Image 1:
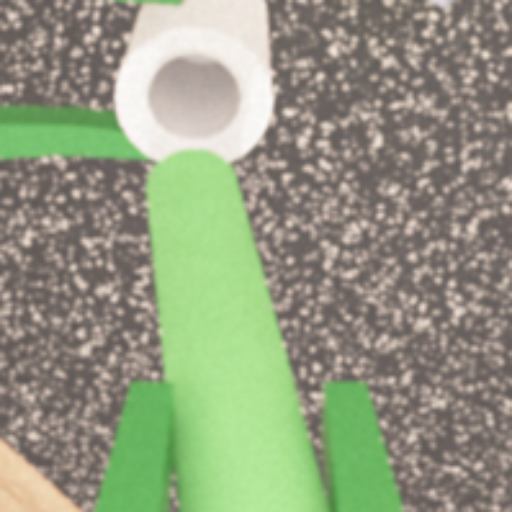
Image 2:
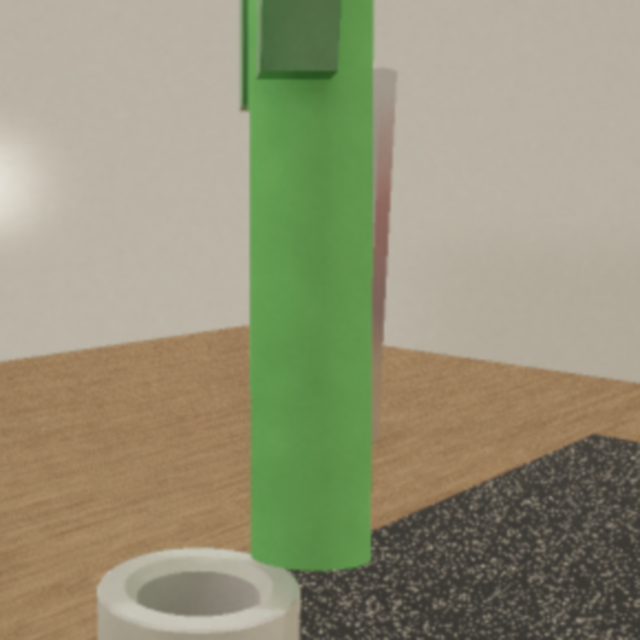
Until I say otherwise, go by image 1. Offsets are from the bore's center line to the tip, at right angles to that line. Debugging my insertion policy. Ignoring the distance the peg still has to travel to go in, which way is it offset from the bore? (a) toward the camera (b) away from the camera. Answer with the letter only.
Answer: b
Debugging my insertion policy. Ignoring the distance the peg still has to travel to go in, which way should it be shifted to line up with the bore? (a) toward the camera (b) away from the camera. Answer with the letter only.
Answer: a
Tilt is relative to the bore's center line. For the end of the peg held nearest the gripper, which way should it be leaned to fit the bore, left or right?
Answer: left
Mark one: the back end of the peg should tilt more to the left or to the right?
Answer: left
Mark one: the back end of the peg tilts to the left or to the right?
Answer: right
